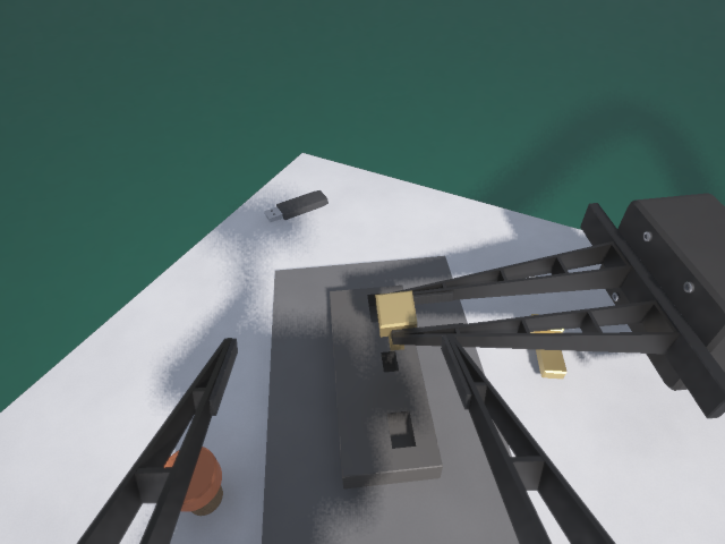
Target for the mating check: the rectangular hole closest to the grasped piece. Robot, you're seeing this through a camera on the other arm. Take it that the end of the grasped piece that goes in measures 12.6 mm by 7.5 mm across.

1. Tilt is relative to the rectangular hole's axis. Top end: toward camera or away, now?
toward
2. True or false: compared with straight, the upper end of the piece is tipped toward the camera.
True
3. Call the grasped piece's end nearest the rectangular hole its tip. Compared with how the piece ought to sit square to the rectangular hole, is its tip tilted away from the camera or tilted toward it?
Away from the camera
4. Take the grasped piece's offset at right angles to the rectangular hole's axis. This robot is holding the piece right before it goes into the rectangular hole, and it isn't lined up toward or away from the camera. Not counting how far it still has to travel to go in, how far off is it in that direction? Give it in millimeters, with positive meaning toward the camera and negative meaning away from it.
-2 mm
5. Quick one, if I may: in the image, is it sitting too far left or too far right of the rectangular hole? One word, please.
right
